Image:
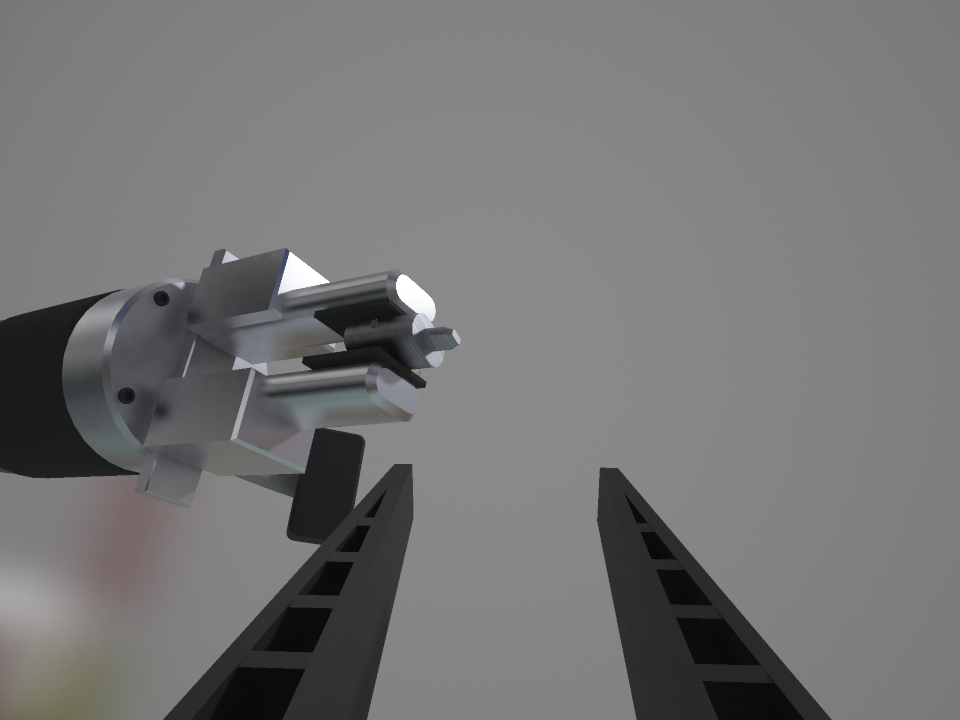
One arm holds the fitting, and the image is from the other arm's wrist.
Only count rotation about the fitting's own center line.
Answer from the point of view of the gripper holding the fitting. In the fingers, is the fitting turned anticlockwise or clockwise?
Anticlockwise
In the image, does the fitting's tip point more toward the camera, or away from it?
Toward
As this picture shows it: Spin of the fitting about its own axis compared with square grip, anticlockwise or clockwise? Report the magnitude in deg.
17 deg clockwise
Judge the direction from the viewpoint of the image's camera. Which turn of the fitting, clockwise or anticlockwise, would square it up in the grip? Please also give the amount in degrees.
17 deg anticlockwise
